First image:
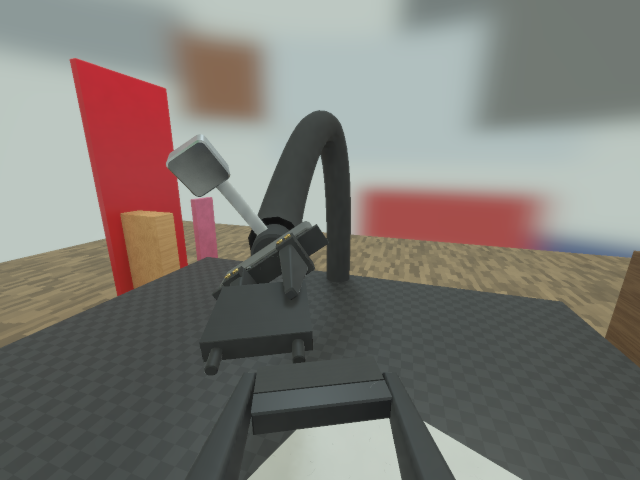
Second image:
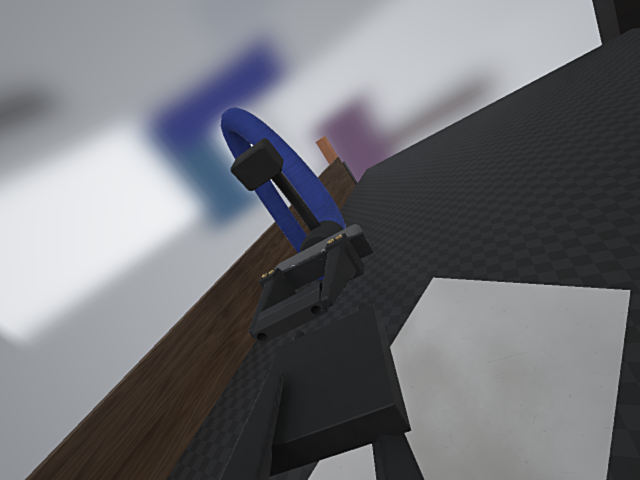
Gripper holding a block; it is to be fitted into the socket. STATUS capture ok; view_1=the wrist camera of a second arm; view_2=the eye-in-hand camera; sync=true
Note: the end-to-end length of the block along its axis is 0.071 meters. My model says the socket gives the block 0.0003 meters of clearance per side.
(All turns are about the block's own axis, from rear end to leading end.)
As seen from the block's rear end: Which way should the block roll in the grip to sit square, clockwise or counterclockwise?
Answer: Clockwise
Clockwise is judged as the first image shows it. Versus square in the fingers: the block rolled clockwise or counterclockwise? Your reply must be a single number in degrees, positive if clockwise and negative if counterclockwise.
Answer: +30
